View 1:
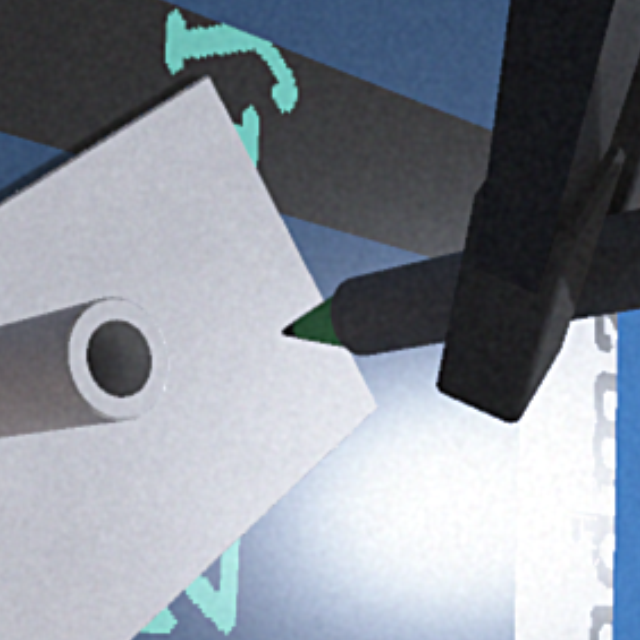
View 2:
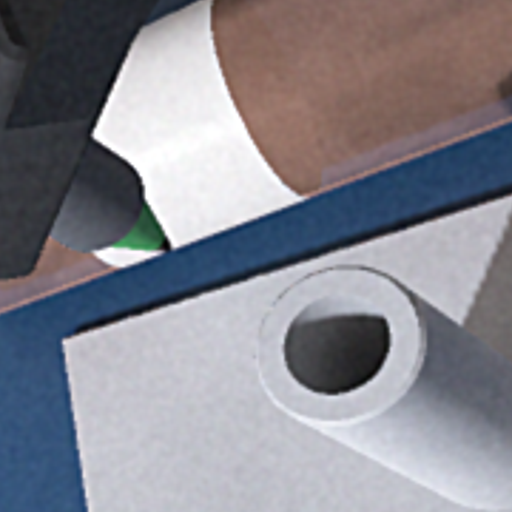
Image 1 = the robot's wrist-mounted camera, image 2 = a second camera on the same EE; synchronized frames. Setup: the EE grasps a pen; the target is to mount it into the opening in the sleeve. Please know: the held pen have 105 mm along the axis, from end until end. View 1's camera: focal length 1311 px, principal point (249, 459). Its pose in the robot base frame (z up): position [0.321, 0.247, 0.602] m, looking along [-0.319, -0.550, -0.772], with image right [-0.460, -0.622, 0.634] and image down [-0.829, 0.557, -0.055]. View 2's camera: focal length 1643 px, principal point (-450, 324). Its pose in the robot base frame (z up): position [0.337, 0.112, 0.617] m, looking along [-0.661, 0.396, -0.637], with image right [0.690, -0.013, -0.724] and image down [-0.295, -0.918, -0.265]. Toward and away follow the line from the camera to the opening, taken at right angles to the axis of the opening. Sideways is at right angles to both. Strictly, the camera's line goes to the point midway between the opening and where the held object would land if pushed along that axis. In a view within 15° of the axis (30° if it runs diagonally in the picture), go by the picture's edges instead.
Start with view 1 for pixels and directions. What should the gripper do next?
Shift the pen 0.7 mm up in the image. Then slide it straight in.
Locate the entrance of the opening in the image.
(119, 358)
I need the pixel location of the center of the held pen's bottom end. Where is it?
(284, 332)
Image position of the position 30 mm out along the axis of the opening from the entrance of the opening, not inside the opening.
(289, 323)
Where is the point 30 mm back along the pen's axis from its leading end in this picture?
(523, 283)
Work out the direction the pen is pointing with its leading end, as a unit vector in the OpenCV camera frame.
[-0.63, 0.06, 0.77]
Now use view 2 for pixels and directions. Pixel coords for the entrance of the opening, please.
(335, 344)
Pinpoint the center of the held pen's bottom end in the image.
(168, 247)
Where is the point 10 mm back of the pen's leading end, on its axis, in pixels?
(101, 206)
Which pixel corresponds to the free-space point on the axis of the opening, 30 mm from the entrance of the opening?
(169, 242)
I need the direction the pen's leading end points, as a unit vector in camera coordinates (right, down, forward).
[0.72, 0.27, 0.64]
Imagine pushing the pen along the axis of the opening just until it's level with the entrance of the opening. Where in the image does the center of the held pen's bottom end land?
(327, 344)
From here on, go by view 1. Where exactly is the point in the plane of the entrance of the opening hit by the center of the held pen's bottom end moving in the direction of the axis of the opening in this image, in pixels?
(121, 364)
